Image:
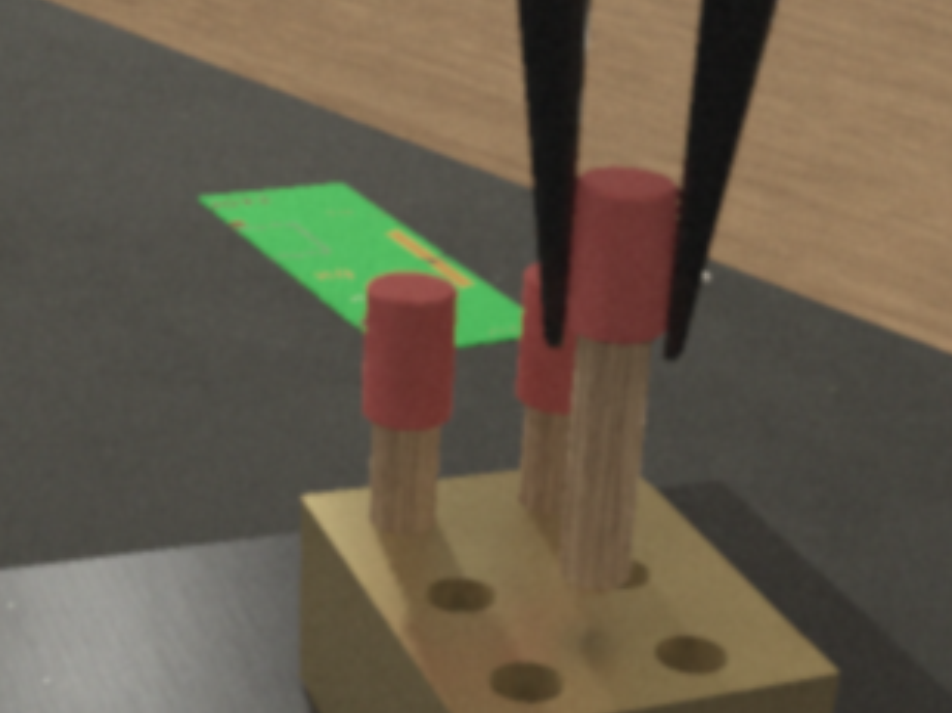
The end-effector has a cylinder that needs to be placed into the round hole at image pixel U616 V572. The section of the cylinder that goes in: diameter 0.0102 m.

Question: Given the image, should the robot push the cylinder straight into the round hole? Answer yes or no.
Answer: No. Shift the cylinder 3.2 mm right and 12.1 mm away from the camera. Then guide it straight in.
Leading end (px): (593, 583)
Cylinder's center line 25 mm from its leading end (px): (607, 424)
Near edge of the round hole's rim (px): (614, 589)
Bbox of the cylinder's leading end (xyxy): [570, 572, 616, 594]
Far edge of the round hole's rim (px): (617, 556)
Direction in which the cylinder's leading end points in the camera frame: [-0.09, 0.88, 0.46]
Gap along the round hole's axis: 4.4 mm
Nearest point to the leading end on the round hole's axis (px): (618, 546)
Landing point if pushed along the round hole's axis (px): (590, 609)
